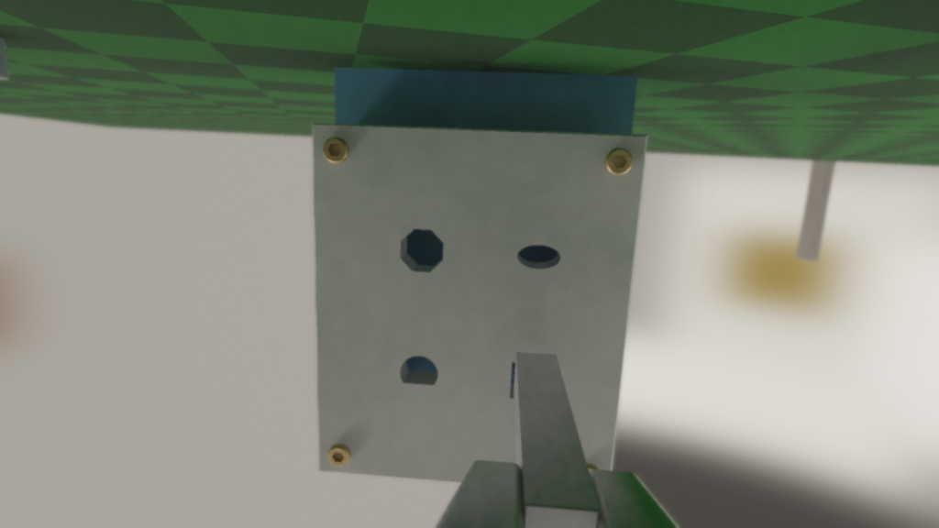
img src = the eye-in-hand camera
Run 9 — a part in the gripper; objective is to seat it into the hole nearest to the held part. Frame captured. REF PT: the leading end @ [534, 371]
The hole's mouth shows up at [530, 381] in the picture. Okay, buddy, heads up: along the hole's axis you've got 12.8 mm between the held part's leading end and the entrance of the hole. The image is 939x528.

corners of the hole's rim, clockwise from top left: [512, 362], [551, 364], [548, 401], [509, 398]
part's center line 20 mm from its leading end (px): [541, 415]
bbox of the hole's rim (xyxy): [509, 362, 551, 401]
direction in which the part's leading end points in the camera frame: [0.07, -0.17, 0.98]
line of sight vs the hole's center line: 23°
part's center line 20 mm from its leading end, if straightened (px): [540, 418]
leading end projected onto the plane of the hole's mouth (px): [532, 349]
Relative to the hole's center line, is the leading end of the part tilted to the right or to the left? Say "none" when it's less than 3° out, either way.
none
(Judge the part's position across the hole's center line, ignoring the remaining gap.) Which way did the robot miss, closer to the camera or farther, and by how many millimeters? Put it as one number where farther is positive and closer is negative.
-7.5 mm
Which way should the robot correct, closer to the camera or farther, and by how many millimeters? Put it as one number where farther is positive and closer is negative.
+7.5 mm
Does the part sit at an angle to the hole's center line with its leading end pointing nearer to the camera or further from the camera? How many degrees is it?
2° further
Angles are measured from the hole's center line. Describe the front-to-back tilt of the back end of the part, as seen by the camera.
Leaning toward the camera
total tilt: 2°
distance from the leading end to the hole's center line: 7.6 mm
